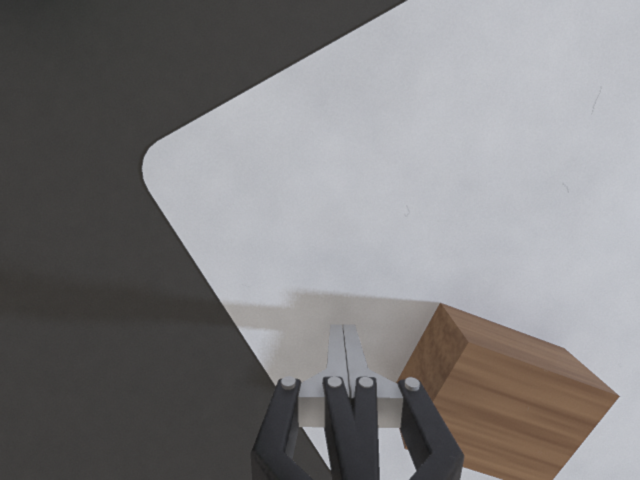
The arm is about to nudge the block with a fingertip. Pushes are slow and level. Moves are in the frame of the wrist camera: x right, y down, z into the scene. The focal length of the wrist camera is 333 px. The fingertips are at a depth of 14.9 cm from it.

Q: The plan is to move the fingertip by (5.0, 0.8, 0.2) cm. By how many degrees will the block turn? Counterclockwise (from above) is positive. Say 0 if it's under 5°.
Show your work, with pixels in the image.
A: The push goes from (342, 336) to (451, 352).
In the image, it goes mostly right.
The center of mass is at (490, 394). Projected to the push's height, it's at (484, 386).
The push's line passes above the center of mass.
Pushing right, above the center of mass, turns it clockwise.
Answer: -12
